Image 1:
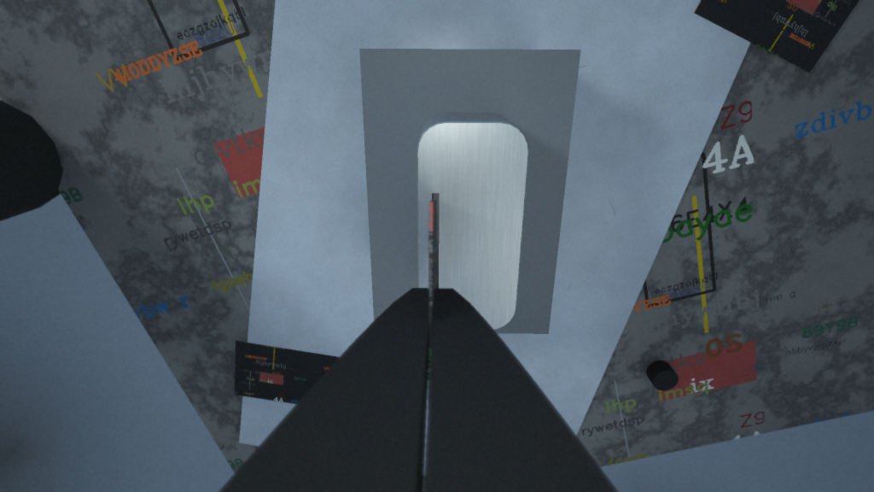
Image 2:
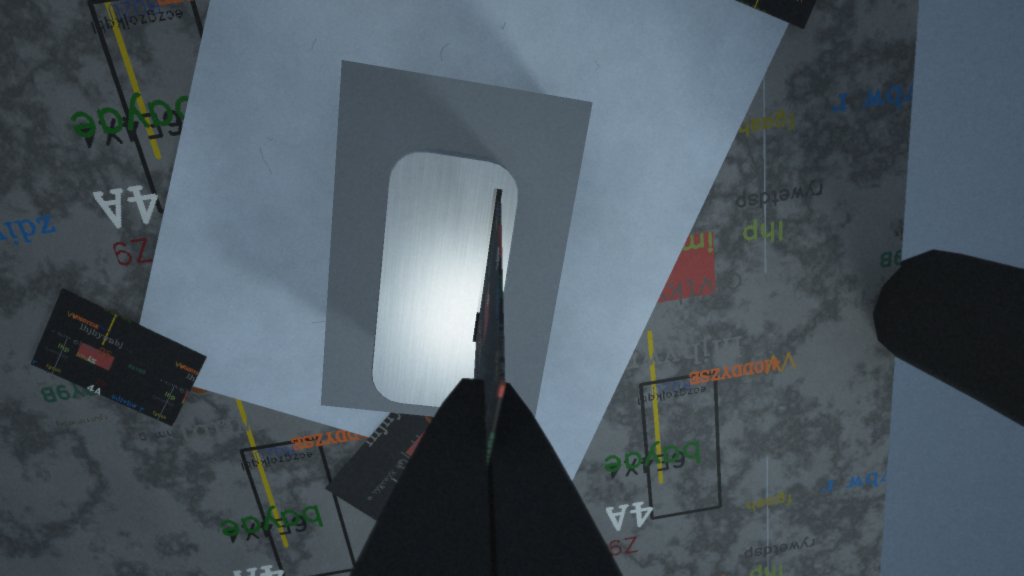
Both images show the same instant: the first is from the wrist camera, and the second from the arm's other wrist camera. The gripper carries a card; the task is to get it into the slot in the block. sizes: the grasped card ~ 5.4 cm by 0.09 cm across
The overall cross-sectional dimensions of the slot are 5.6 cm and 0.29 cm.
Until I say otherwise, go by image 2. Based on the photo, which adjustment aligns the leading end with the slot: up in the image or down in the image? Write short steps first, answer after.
Leading end at (487, 271), slot at (486, 268)
Gap along the axis ≈ 7.2 mm
Pushed straight in, it lands at (487, 266)
Its miss has a component of 1.8 px up in the image
Scale that way ≈ 2.76 px/mm
Offset = 1.8 / 2.76 = 0.7 mm
Answer: Down

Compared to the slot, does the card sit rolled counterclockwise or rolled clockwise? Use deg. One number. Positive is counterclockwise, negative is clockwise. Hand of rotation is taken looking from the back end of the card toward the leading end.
0

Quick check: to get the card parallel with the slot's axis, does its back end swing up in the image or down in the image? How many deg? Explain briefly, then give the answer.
Leading end at (487, 271)
50 mm back along its center line: (484, 368)
If it were straight, that would be at (492, 322)
The difference has a component of 48.5 px down in the image
At about 3.72 px/mm, that's 48.5 / 3.72 = 13.0 mm
Its back end leans asin(13.0 / 50) = 15° that way, so its leading end points up in the image
Answer: Up, 15°

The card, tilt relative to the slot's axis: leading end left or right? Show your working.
Leading end at (487, 271)
50 mm back along its center line: (484, 368)
If it were straight, that would be at (492, 322)
The difference has a component of 7.8 px left
At about 4.0 px/mm, that's 7.8 / 4.0 = 2.0 mm
Its back end leans asin(2.0 / 50) = 2° that way, so its leading end points right
Answer: Right
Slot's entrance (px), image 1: (435, 256)
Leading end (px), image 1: (435, 264)
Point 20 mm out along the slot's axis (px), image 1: (434, 276)
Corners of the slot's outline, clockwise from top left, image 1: (432, 192), (439, 193), (438, 313), (431, 313)
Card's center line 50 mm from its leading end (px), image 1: (433, 289)
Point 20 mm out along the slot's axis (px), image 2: (488, 283)
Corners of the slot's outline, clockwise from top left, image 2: (493, 188), (502, 189), (480, 342), (472, 341)
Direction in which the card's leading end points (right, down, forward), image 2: [-0.02, -0.51, 0.86]
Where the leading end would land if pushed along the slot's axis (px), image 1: (435, 257)

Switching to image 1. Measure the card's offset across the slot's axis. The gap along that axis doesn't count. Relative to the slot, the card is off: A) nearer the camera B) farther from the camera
B

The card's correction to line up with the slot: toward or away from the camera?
Toward
